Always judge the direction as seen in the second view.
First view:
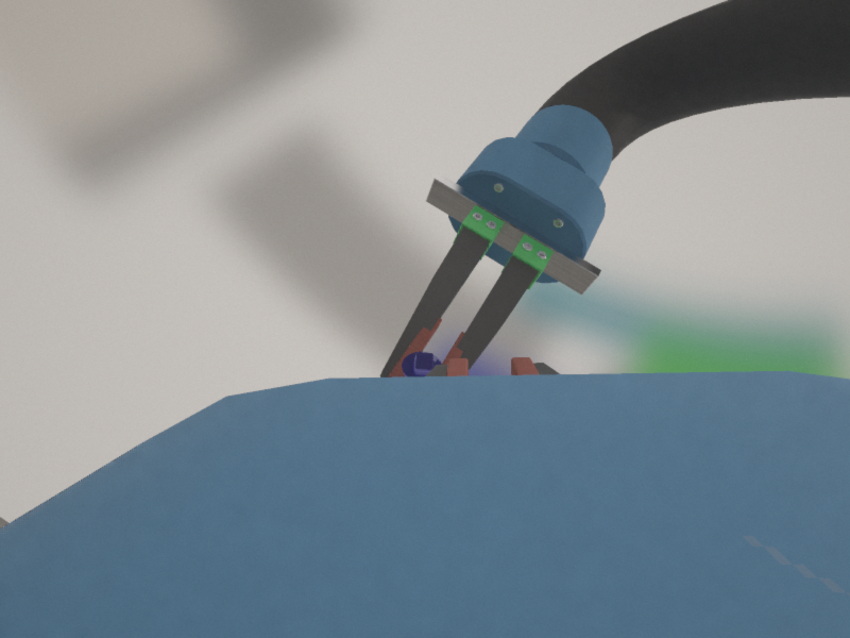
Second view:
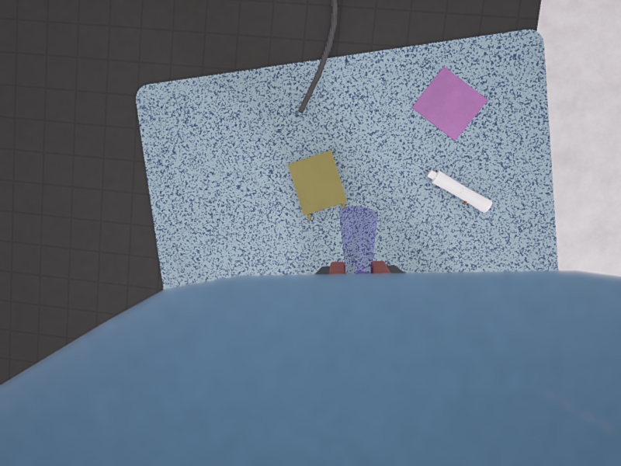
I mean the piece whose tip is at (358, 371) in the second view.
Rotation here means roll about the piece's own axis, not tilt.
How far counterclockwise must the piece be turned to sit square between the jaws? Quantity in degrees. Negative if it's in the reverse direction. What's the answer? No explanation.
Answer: 28
